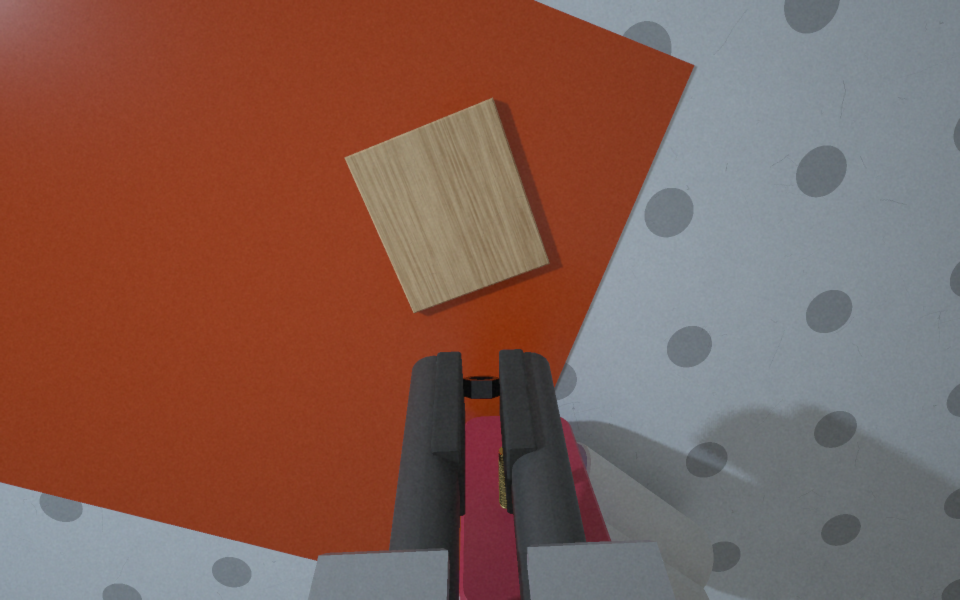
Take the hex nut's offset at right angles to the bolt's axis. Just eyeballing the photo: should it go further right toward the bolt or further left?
It should go further right.

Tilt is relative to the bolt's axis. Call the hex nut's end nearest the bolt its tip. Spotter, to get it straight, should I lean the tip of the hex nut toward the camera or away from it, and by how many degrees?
Away from the camera, 19°

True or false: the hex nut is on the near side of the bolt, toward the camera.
True

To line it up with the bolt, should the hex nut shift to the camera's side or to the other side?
the other side
